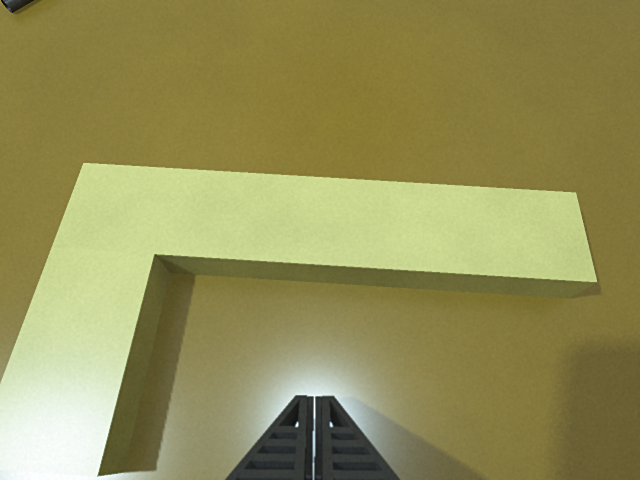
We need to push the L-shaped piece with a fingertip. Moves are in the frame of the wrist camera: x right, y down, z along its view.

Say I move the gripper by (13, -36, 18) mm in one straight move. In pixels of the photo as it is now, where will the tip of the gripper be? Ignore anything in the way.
(358, 256)

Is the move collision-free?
No
